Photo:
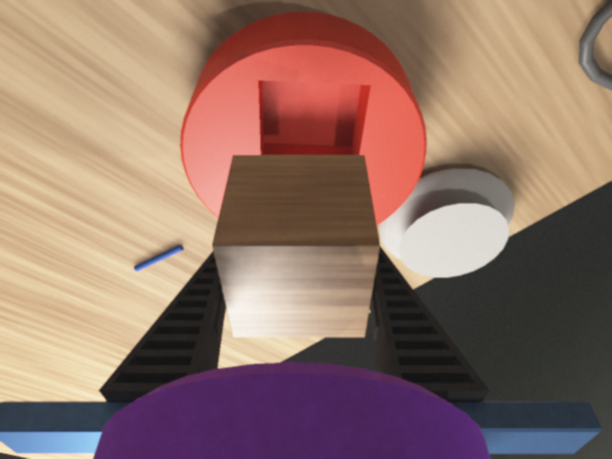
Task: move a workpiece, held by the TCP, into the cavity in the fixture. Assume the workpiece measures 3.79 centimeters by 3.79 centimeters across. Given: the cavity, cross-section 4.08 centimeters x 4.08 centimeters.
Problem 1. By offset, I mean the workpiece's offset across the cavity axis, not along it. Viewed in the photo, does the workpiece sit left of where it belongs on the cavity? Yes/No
Yes

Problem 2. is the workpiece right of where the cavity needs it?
no

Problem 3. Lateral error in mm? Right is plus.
-5 mm

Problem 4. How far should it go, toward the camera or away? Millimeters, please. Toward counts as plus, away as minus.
-1 mm

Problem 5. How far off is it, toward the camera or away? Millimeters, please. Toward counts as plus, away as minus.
+1 mm

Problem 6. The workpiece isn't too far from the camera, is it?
No, it isn't.

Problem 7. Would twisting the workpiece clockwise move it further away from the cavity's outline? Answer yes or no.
No

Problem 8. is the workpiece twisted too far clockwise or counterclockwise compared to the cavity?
counterclockwise
